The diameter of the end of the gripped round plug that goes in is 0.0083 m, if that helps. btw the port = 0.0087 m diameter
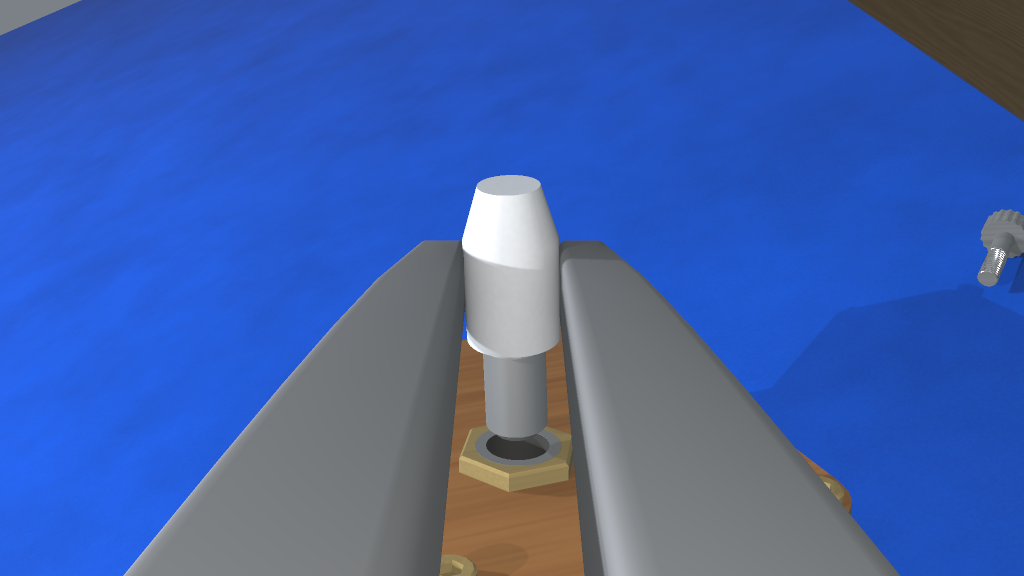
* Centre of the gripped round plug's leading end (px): (517, 430)
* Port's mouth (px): (517, 445)
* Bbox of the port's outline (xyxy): [486, 430, 549, 460]
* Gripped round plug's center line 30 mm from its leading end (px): (509, 221)
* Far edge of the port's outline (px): (517, 430)
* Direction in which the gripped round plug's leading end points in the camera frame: [0.03, 0.92, 0.40]
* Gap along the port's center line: 2 mm
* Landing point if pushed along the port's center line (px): (517, 444)
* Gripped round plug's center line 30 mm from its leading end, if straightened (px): (517, 217)
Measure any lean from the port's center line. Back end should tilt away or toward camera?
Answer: away
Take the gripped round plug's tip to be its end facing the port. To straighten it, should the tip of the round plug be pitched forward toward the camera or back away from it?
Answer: The tip should be pitched forward toward the camera.
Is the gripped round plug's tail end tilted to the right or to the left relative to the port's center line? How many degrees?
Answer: Left, 1.8°
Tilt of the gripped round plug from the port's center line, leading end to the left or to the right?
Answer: Right
